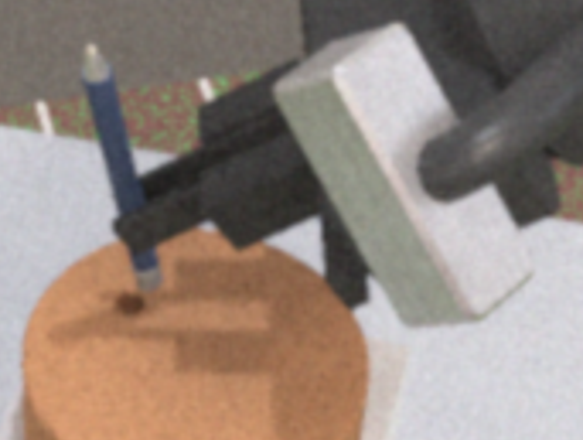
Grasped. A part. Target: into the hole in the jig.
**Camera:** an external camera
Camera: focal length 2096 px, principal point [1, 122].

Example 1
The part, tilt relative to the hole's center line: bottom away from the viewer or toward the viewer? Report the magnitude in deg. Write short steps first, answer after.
If it were straight, the part would be seen about 42° from end-on
It's seen about 36° from end-on
Its upper end leans 42 - 36 = 6° toward the viewer, so its bottom points away from the viewer
=> away, 6 degrees

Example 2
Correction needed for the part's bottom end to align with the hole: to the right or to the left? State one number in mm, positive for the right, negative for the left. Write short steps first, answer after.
Bottom at [150, 282], hole at [129, 303]
Gap along the axis ≈ 8.9 mm
Pushed straight in, it lands at [149, 304]
Its miss has a component of 19.5 px to the right
Scale that way ≈ 3.74 px/mm
Offset = 19.5 / 3.74 = 5.2 mm
=> -5.2

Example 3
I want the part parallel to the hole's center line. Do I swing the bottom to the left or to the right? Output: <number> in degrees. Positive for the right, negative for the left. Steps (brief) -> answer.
Bottom at [150, 282]
50 mm back along its center line: [120, 166]
If it were straight, that would be at [154, 148]
The difference has a component of 33.2 px to the left
At about 4.04 px/mm, that's 33.2 / 4.04 = 8.2 mm
Its upper end leans asin(8.2 / 50) = 9° that way, so its bottom points to the right
=> -9
